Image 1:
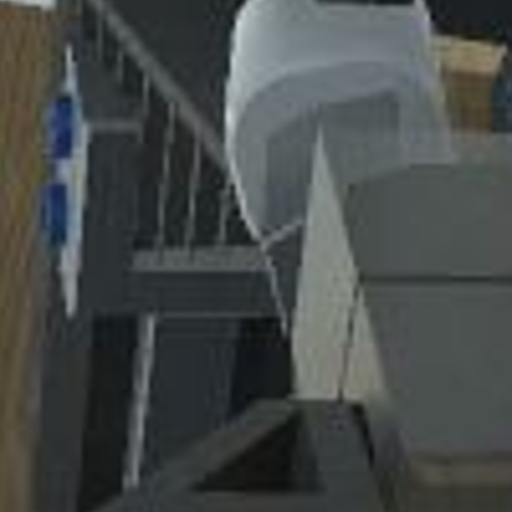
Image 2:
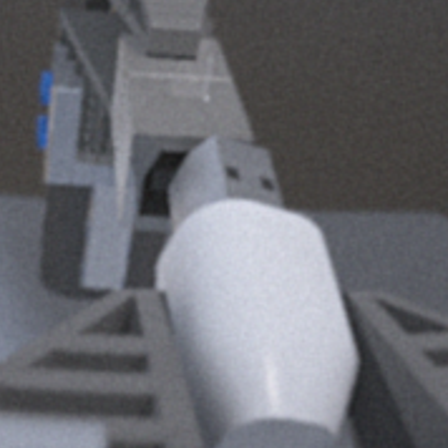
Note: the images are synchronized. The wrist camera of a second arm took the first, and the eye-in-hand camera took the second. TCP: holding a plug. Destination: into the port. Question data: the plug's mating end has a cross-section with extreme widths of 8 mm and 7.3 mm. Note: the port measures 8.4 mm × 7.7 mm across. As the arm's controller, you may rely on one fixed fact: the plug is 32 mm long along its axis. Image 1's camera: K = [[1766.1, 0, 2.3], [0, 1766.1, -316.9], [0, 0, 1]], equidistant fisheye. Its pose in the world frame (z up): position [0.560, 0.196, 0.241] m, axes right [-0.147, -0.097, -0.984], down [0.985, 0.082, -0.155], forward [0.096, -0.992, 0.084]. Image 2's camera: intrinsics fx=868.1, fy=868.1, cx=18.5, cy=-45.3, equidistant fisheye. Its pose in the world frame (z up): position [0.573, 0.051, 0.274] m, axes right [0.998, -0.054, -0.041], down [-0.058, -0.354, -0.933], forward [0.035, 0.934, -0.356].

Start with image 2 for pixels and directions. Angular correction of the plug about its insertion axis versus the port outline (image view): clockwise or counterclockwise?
counterclockwise
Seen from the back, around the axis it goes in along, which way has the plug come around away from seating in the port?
Clockwise
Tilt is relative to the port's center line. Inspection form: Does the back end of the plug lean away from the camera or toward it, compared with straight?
The back end leans 5.8° away from the camera.
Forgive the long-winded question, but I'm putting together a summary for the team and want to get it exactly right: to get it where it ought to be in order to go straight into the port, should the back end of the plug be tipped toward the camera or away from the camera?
Toward
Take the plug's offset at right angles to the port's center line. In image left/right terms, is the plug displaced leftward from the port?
No
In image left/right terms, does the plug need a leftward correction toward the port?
Yes
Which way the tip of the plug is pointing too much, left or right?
It points too much to the right.
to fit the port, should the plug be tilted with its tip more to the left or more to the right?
left
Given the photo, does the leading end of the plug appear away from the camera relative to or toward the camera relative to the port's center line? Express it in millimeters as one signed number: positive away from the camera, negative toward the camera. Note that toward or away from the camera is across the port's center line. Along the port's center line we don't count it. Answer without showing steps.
-2
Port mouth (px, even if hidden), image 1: (420, 242)
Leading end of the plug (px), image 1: (347, 278)
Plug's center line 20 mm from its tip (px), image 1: (340, 103)
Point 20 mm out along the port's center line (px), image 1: (361, 69)
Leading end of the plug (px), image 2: (223, 170)
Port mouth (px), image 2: (185, 185)
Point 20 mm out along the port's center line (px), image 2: (211, 320)
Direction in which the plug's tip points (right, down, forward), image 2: [0.08, -0.40, 0.91]
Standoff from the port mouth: 2 mm
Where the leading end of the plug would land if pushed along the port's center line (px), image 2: (220, 161)
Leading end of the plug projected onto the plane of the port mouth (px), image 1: (351, 295)
